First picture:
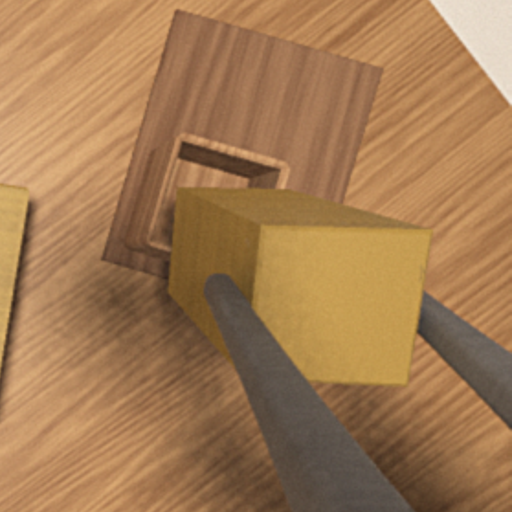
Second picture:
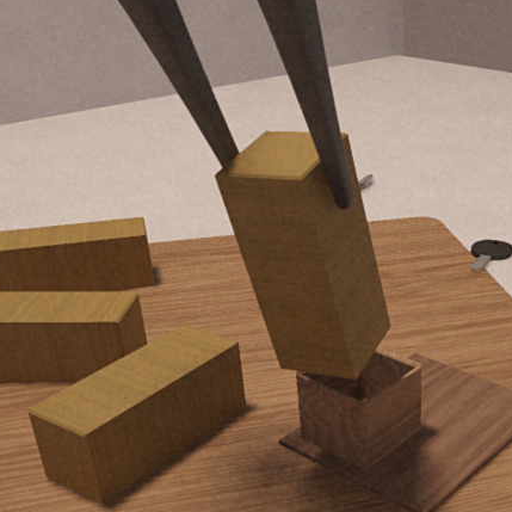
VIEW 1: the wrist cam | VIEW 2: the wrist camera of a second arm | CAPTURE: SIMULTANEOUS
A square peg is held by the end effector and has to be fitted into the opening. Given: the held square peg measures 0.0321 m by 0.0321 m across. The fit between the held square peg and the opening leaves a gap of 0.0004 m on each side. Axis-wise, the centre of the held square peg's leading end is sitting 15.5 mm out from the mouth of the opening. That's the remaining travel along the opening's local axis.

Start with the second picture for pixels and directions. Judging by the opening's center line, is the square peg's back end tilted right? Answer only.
No
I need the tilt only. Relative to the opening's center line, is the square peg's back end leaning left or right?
Left
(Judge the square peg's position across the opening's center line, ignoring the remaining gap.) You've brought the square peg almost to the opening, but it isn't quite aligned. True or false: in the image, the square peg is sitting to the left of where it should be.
True
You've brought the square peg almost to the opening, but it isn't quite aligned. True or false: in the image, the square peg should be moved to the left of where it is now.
False
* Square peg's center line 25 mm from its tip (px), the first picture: [251, 256]
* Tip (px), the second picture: [337, 348]
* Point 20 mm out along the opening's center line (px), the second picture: [357, 325]
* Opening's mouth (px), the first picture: [218, 204]
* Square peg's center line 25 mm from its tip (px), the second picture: [322, 295]
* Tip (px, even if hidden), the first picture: [226, 241]
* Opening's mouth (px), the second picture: [359, 369]
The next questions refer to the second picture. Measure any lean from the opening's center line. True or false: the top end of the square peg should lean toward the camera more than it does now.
False
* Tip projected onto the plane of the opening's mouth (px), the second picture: [339, 383]
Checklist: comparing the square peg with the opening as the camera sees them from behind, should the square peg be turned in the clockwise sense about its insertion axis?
Yes
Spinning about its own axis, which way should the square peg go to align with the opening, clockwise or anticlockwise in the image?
It should go clockwise.
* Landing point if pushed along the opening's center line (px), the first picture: [208, 243]
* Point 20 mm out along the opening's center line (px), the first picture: [242, 197]
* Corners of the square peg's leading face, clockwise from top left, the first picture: [179, 189], [285, 191], [273, 292], [170, 288]
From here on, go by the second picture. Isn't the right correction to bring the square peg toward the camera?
No
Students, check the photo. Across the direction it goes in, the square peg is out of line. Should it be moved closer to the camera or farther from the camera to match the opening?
Farther
